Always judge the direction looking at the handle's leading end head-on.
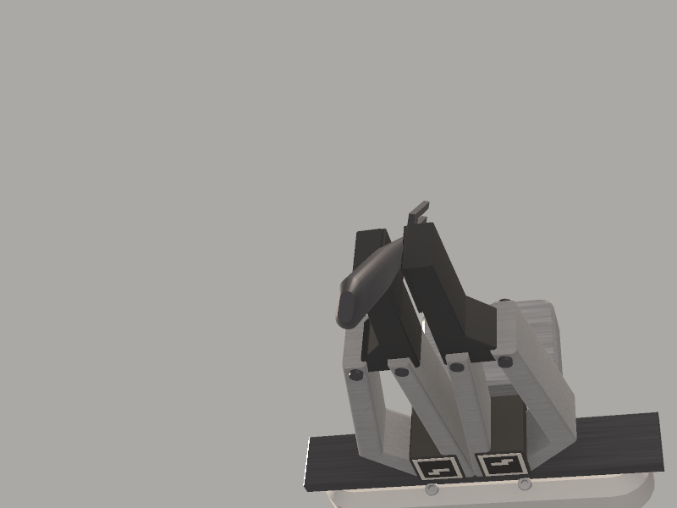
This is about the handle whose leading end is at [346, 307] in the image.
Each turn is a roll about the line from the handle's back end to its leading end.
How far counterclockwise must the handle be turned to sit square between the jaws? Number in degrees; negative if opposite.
17

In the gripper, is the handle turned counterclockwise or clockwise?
clockwise

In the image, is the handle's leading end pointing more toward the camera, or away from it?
toward
